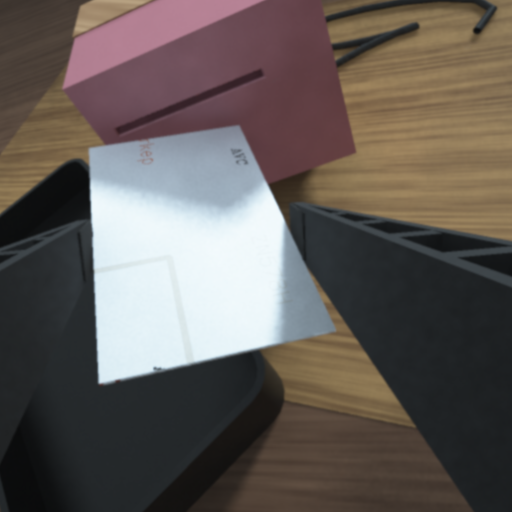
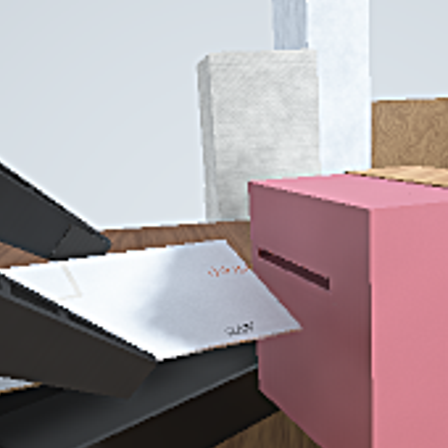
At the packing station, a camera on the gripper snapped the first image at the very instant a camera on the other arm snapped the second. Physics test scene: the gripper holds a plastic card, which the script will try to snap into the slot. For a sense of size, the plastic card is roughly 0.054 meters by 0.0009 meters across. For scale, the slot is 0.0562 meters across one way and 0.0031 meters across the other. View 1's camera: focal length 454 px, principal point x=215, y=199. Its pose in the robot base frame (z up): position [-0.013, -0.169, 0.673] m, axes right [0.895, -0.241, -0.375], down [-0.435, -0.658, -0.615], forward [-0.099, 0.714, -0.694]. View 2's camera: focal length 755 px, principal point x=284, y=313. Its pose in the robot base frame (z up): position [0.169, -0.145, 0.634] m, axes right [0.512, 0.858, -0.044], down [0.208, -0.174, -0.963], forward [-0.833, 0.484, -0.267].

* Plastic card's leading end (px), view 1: x=165, y=137
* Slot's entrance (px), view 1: x=187, y=104
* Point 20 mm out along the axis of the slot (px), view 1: x=190, y=139
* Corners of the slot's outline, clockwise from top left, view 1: x=114, y=129, x=261, y=69, x=264, y=77, x=119, y=135
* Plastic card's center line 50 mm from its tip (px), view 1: x=192, y=239
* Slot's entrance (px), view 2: x=289, y=267
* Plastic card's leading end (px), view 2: x=260, y=281
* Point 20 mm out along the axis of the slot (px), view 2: x=226, y=275
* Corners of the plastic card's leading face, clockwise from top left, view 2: x=225, y=241, x=300, y=324, x=299, y=327, x=225, y=243
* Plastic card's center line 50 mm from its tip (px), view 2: x=105, y=307
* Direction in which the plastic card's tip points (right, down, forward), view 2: [0.87, -0.17, 0.47]
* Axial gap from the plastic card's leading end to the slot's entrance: 5.7 mm
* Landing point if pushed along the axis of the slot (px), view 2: x=277, y=278
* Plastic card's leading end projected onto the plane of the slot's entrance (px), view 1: x=165, y=127
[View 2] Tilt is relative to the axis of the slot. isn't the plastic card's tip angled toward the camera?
no
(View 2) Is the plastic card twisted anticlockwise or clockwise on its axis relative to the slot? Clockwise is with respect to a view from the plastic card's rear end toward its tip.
Clockwise
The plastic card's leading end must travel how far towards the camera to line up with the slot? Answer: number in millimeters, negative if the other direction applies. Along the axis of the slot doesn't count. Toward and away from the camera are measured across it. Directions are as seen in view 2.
12.3
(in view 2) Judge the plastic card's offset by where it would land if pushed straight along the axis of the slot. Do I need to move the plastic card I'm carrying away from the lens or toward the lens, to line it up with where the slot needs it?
I need to move it toward the lens.
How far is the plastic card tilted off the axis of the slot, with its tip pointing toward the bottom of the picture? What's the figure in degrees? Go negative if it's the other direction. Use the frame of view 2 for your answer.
-2
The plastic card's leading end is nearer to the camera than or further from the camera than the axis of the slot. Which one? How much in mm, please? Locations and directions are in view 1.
Further, 9.6 mm
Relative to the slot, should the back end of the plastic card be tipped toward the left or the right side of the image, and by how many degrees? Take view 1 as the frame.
Toward the left side, 7 degrees
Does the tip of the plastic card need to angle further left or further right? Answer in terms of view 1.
Further right
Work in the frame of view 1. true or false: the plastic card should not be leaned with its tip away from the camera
true
